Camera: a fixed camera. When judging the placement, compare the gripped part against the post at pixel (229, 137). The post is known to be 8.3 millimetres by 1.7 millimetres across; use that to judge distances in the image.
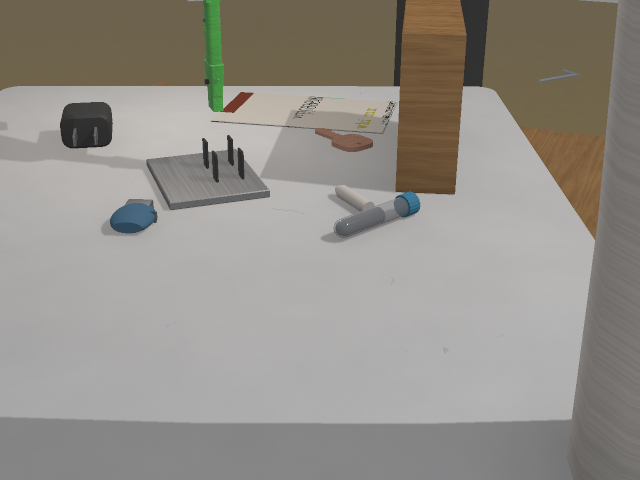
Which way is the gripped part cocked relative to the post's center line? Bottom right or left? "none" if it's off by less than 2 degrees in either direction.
none
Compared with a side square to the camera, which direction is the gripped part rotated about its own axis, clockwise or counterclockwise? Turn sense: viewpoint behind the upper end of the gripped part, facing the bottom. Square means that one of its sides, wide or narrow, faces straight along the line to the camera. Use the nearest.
counterclockwise
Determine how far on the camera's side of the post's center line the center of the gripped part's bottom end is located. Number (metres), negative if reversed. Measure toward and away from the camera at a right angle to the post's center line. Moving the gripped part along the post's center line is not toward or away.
0.002
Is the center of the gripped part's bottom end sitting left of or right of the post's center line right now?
left
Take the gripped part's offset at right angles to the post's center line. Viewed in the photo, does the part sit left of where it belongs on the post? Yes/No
Yes
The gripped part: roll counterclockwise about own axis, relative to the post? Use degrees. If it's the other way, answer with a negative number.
0
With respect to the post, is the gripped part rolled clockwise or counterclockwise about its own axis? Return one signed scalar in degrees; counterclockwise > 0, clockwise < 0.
0
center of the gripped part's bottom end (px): (215, 108)
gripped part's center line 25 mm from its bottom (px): (214, 66)
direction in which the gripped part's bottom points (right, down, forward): [-0.01, 0.90, 0.43]
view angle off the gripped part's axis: 73 degrees
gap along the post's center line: 0.018 m
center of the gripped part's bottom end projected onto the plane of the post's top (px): (217, 138)
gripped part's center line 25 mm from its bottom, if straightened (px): (213, 66)
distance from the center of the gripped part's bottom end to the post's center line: 0.008 m
